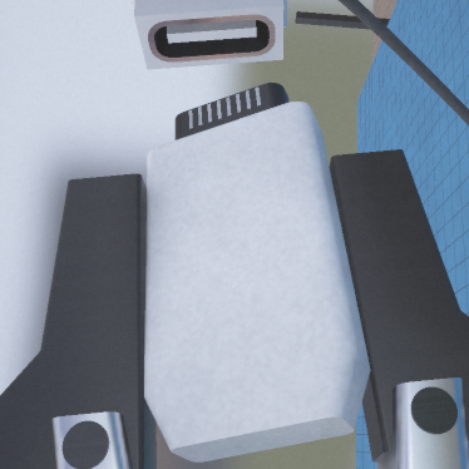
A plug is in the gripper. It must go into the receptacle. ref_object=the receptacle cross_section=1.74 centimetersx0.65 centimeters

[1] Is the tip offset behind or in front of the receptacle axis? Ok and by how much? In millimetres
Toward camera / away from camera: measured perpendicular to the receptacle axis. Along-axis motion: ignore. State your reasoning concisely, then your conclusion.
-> Tip at [231, 110], receptacle at [212, 39]
Gap along the axis ≈ 12.2 mm
Pushed straight in, it lands at [227, 50]
Its miss has a component of 12.2 px away from the viewer
Scale that way ≈ 4.89 px/mm
Offset = 12.2 / 4.89 = 2.5 mm
Answer: 2.5 mm behind

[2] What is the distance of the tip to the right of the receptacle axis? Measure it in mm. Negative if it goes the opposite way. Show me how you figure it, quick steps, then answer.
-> Tip at [231, 110], receptacle at [212, 39]
Gap along the axis ≈ 12.2 mm
Pushed straight in, it lands at [227, 50]
Its miss has a component of 14.5 px to the right
Scale that way ≈ 6.5 px/mm
Offset = 14.5 / 6.5 = 2.2 mm
Answer: 2.2

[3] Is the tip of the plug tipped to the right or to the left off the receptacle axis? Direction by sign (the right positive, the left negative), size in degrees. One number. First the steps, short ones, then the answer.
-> Tip at [231, 110]
30 mm back along its center line: [248, 294]
If it were straight, that would be at [243, 301]
The difference has a component of 5.0 px to the right
At about 8.42 px/mm, that's 5.0 / 8.42 = 0.6 mm
Its rear end leans asin(0.6 / 30) = 1° that way, so its tip points to the left
Answer: -1

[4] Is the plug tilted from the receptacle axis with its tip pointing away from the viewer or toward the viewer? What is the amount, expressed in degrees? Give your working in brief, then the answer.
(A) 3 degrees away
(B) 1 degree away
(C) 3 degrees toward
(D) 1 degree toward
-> Tip at [231, 110]
30 mm back along its center line: [248, 294]
If it were straight, that would be at [243, 301]
The difference has a component of 6.3 px toward the viewer
At about 3.44 px/mm, that's 6.3 / 3.44 = 1.8 mm
Its rear end leans asin(1.8 / 30) = 3° that way, so its tip points away from the viewer
Answer: A

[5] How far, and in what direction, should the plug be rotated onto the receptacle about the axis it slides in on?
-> 19 degrees clockwise

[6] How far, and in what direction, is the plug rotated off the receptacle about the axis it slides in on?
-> 19 degrees counterclockwise

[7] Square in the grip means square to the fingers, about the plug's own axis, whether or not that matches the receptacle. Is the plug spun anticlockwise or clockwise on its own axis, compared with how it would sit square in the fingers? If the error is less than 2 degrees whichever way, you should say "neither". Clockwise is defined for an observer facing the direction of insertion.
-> anticlockwise

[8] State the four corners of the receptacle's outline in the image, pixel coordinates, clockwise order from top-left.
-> [151, 26], [269, 18], [269, 50], [158, 58]

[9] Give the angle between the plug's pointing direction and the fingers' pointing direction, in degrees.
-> 7

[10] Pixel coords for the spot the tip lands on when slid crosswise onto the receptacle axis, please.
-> [215, 99]
